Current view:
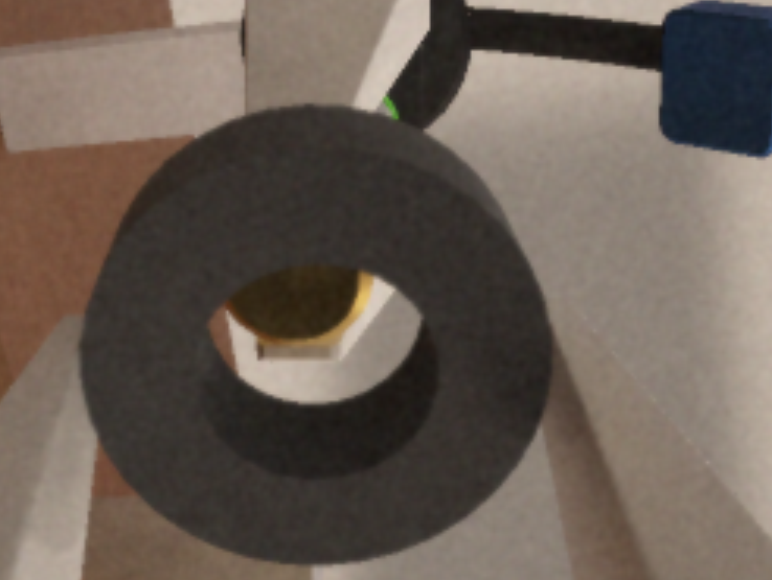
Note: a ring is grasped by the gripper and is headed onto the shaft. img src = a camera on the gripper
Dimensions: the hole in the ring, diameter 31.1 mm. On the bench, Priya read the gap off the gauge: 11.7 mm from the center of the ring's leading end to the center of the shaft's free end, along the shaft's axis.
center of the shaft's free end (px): [291, 279]
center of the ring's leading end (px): [314, 309]
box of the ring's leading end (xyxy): [104, 104, 522, 483]
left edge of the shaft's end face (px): [225, 263]
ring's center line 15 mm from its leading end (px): [316, 357]
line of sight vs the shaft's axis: 25°
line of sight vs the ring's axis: 25°
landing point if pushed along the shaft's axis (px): [321, 276]
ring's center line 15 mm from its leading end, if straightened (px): [304, 358]

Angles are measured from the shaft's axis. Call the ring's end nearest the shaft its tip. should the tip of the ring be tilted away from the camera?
no

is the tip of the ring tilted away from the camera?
yes

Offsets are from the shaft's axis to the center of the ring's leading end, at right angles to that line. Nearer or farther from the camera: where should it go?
farther

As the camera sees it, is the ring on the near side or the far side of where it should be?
the near side
